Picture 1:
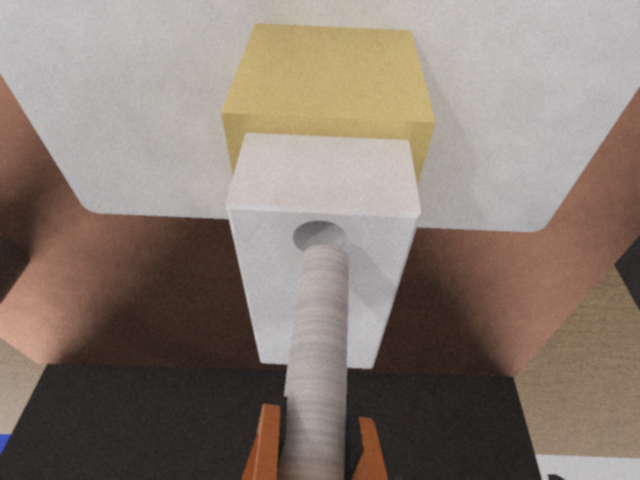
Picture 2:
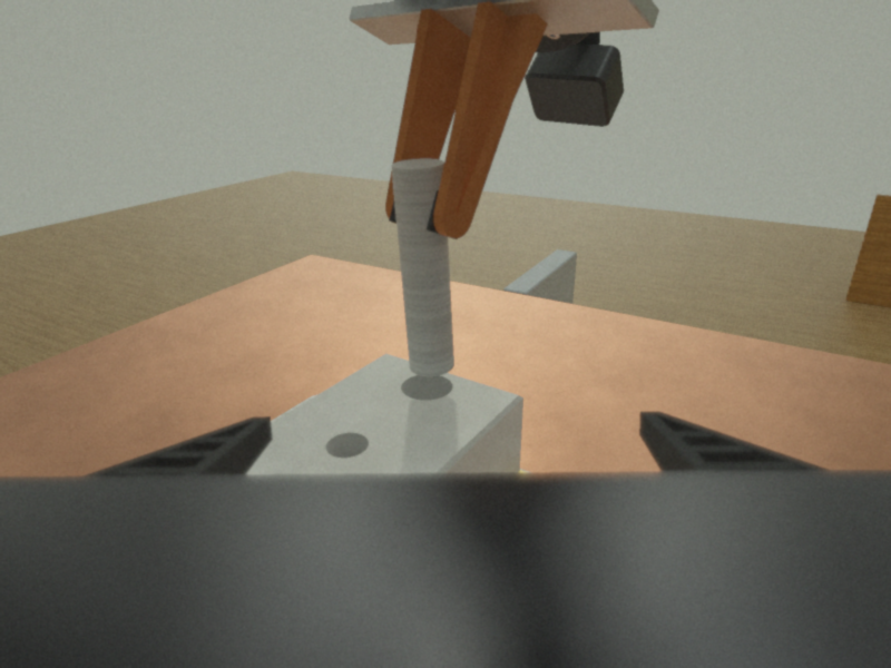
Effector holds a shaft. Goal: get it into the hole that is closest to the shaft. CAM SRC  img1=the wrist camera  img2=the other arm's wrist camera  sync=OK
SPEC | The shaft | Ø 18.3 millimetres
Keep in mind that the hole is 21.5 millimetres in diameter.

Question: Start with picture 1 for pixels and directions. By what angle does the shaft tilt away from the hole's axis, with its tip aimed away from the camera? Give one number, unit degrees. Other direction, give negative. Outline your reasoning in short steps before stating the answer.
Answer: If it were straight, the shaft would be seen about 52° from end-on
It's seen about 55° from end-on
Its back end leans 55 - 52 = 3° further from the camera, so its tip points nearer to the camera
So: -3
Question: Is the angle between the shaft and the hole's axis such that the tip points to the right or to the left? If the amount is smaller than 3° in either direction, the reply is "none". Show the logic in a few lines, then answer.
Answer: Tip at [325, 259]
50 mm back along its center line: [315, 397]
If it were straight, that would be at [318, 395]
The difference has a component of 3.7 px to the left
At about 3.41 px/mm, that's 3.7 / 3.41 = 1.1 mm
Its back end leans asin(1.1 / 50) = 1° that way, so its tip points to the right
So: none
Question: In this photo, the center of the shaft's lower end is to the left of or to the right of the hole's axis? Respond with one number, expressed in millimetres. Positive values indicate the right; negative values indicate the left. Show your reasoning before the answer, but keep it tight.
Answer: Tip at [325, 259], hole at [319, 239]
Gap along the axis ≈ 10.5 mm
Pushed straight in, it lands at [326, 238]
Its miss has a component of 6.1 px to the right
Scale that way ≈ 2.55 px/mm
Offset = 6.1 / 2.55 = 2.4 mm
So: 2.4
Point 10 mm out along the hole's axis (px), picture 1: [318, 259]
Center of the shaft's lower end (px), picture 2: [431, 365]
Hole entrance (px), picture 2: [426, 386]
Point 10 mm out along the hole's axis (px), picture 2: [426, 365]
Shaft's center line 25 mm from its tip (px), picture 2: [428, 308]
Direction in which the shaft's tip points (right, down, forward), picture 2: [0.05, 0.90, 0.44]
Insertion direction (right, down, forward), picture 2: [0.01, 0.91, 0.43]
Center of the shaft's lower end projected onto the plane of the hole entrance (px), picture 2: [432, 387]
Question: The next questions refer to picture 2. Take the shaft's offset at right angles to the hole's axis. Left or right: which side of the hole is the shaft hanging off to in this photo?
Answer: right
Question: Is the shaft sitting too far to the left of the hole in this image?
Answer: No
